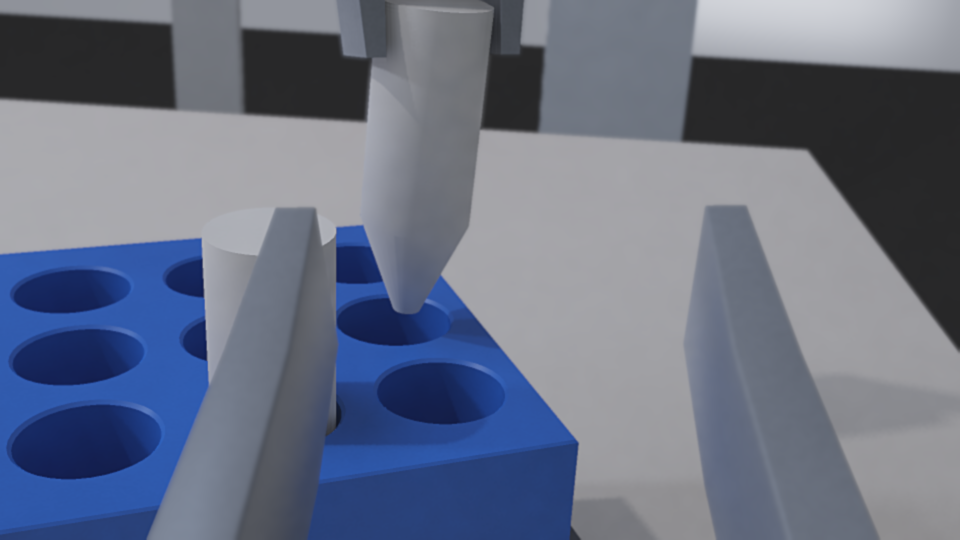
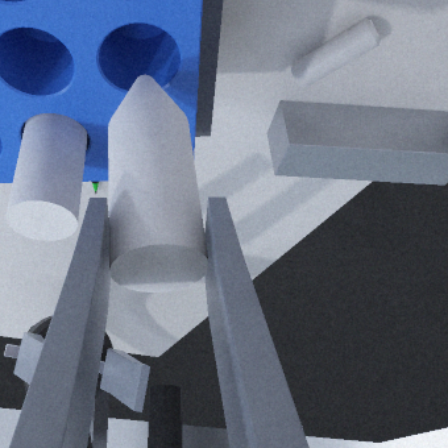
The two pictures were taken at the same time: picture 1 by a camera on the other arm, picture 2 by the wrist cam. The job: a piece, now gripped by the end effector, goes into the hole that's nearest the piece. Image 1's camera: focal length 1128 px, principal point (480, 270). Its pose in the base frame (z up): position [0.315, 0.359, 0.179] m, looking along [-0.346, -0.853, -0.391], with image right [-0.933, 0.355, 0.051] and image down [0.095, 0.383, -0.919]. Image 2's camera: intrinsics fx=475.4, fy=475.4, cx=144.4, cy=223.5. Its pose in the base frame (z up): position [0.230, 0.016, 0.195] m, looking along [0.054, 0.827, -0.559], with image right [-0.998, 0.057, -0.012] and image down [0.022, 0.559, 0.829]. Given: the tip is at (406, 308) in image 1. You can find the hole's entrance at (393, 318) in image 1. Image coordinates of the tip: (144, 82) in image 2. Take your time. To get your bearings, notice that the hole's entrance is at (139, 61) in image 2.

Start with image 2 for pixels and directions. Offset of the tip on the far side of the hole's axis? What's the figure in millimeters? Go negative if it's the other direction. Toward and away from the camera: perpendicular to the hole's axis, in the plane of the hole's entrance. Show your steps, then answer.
Image 2: tip at (144, 82), hole at (139, 61)
Image 1: tip at (406, 308), hole at (393, 318)
Let g be the gap along the axis, d the offset away from image 2's camera, and s the offset to the right in image 2
s ≈ 1.9 mm
In image 2 it looks 6.7 mm out along the axis: 0.6 g + 0.8 d - 0.01 s = 6.7
In image 1 it looks 2.5 mm out along the axis: 0.9 g - 0.42 d + 0.1 s = 2.5
Solving: g = 4.8 mm, d = 4.8 mm
Final answer: 4.8
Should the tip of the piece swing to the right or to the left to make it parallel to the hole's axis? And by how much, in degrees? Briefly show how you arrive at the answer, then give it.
Tip at (144, 82)
50 mm back along its center line: (153, 197)
If it were straight, that would be at (142, 198)
The difference has a component of 11.1 px to the right
At about 3.5 px/mm, that's 11.1 / 3.5 = 3.2 mm
Its rear end leans asin(3.2 / 50) = 4° that way, so its tip points to the left
Final answer: right, 4°
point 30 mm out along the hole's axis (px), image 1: (396, 204)
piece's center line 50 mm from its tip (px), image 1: (425, 106)
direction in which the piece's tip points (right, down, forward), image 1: [-0.11, 0.92, 0.37]
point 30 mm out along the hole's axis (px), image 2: (137, 124)
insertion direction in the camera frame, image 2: [0.01, -0.83, 0.56]
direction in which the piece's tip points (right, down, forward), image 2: [-0.05, -0.83, 0.56]
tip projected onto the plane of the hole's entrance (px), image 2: (144, 73)
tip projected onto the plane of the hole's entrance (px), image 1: (405, 326)
